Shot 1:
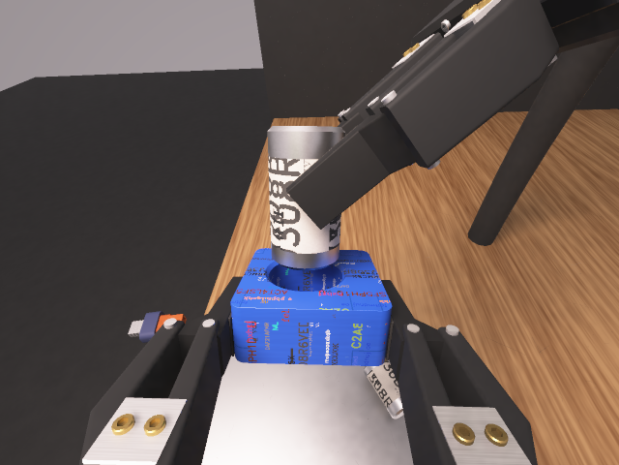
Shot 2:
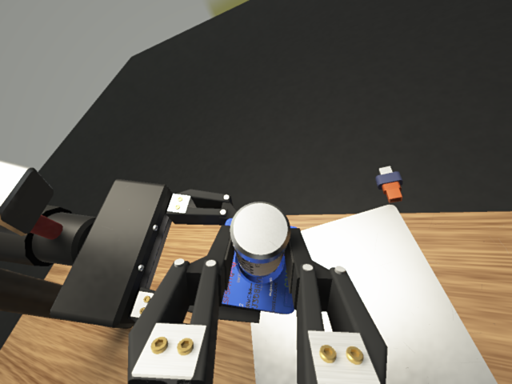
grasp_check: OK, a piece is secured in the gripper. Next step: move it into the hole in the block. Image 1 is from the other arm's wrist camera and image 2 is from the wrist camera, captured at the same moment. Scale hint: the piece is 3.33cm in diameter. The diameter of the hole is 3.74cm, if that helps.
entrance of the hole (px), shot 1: (305, 270)
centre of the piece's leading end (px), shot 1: (305, 257)
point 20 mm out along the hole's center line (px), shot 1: (306, 233)
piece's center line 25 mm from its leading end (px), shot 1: (305, 208)
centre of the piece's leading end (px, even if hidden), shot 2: (259, 255)
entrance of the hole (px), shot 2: (261, 258)
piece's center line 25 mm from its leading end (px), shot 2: (259, 245)
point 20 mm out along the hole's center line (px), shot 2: (261, 251)
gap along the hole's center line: 8.0 mm
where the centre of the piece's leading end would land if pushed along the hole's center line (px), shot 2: (259, 257)
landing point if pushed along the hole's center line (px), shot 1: (305, 272)

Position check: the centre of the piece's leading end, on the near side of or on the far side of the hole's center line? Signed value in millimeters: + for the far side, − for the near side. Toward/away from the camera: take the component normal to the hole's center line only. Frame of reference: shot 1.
-1.5

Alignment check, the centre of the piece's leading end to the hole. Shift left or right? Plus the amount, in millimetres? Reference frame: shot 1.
right, 0.4 mm

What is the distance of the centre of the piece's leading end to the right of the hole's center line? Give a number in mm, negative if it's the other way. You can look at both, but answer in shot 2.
-1.4
